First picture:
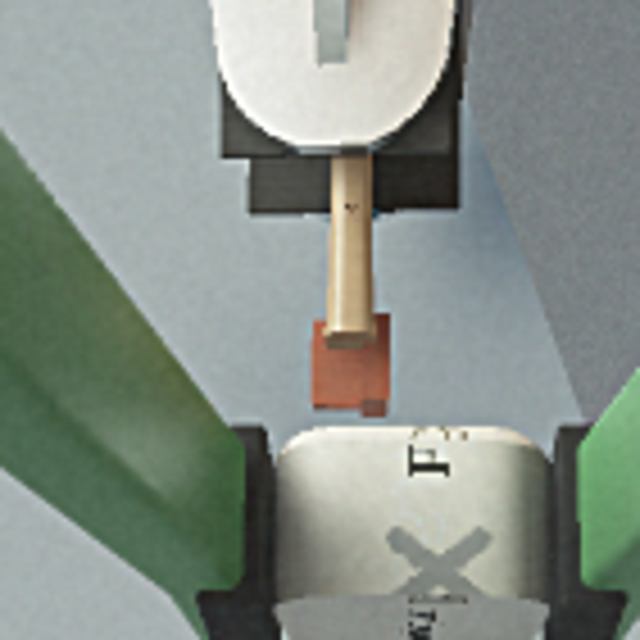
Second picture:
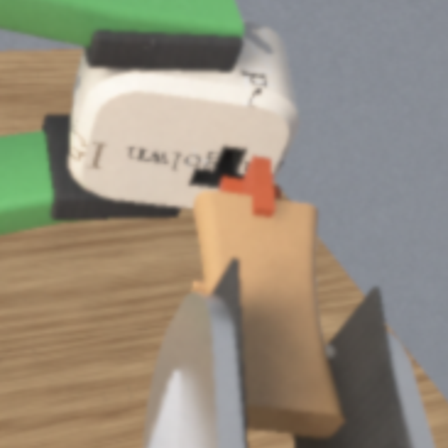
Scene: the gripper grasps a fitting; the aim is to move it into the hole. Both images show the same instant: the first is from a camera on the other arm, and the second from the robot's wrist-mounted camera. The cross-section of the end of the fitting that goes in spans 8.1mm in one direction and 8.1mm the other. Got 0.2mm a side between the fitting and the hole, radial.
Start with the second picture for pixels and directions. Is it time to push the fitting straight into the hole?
No. Tilt the fitting's rear end 3 degrees right, pivoting on its tip. Shift the fitting 4 mm left and 7 mm away from the camera. Then push it straight in.
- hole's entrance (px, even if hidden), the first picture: (428, 482)
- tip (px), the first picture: (350, 408)
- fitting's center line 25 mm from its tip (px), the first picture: (351, 171)
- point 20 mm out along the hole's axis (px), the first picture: (427, 294)
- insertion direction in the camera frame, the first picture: [0.00, 1.00, -0.09]
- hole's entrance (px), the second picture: (226, 168)
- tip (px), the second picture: (253, 175)
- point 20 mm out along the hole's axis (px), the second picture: (239, 286)
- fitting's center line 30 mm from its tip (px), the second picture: (267, 384)
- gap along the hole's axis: 8 mm
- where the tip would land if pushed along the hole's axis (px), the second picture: (247, 131)
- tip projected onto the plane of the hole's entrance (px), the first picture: (350, 483)
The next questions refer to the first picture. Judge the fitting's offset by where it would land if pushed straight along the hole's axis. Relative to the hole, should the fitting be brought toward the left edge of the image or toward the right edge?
It should be brought toward the right edge.
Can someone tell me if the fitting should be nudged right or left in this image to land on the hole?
It should be nudged right.
